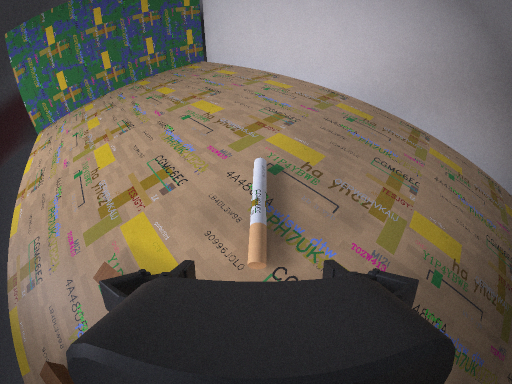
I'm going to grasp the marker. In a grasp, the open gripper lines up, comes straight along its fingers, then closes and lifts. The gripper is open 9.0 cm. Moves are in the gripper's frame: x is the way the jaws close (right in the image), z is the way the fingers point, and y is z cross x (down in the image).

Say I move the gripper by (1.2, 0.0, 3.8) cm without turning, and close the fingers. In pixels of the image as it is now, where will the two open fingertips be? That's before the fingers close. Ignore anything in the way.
(221, 254) and (323, 253)

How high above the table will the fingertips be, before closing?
1.1 cm

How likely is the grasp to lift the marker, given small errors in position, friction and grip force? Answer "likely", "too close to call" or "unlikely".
likely
